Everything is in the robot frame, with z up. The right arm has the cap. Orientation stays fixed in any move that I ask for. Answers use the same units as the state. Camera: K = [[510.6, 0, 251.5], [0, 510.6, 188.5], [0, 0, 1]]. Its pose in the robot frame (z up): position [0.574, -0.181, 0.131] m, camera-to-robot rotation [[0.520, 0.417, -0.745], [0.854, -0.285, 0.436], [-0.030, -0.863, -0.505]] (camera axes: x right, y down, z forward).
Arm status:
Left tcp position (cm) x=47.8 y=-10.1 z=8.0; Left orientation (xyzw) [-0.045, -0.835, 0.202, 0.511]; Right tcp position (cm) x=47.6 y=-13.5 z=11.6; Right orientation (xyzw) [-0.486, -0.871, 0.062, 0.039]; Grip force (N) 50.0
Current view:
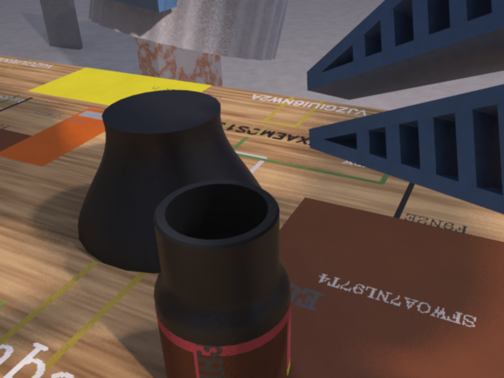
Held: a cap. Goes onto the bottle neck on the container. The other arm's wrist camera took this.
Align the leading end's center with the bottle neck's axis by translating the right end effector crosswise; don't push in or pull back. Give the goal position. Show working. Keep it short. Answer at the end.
Now at x=47.6 y=-13.5 z=11.6
Move by x=-0.4 y=0.6 z=0.0
x: 47.6 - 0.4 = 47.2
y: -13.5 + 0.6 = -12.9
z: 11.6 + 0.0 = 11.6
Answer: x=47.2 y=-12.9 z=11.6
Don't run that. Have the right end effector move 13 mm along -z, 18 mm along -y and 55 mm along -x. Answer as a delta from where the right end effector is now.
x=-5.5 y=-1.8 z=-1.3
